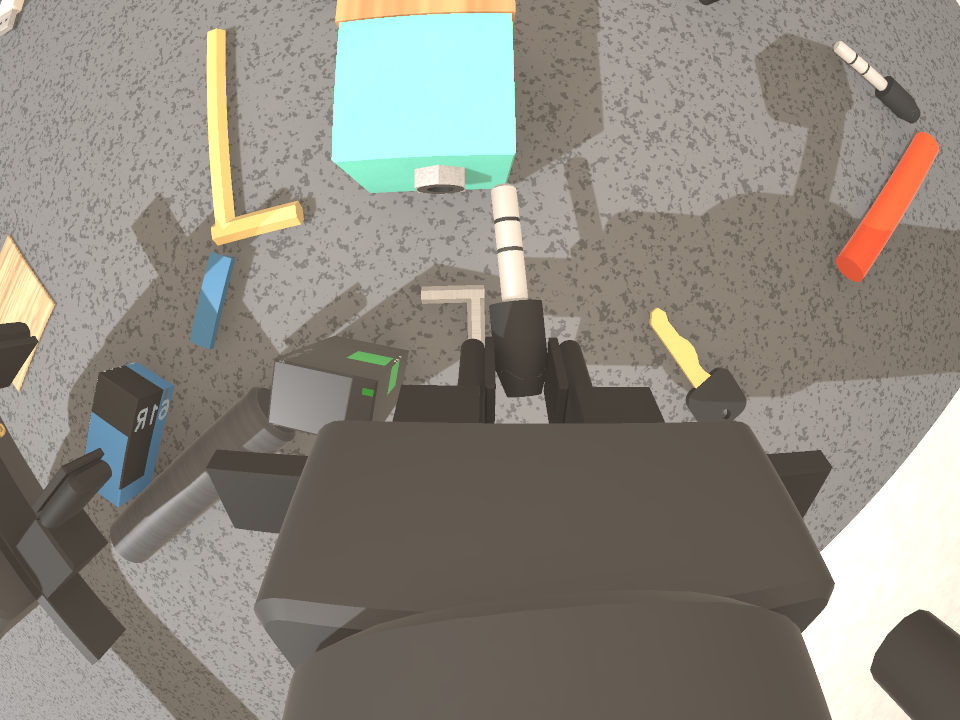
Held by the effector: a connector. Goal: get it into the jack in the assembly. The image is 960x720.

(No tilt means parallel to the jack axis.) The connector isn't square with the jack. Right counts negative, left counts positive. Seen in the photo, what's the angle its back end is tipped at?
-4°
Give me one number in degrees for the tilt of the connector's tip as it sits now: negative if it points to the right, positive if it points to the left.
+4°
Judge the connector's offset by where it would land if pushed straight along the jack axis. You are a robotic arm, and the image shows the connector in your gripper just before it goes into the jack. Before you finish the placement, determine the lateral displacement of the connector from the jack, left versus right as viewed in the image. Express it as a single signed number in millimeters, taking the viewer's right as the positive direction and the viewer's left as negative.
+16.0 mm
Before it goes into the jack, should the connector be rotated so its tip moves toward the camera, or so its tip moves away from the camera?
It should be rotated so its tip moves toward the camera.
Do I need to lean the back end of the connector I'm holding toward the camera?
No.
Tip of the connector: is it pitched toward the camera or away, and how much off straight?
Away, 9°
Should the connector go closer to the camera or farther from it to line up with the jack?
Farther
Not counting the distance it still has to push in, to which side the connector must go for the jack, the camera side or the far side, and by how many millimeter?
To the far side, 5.2 mm.
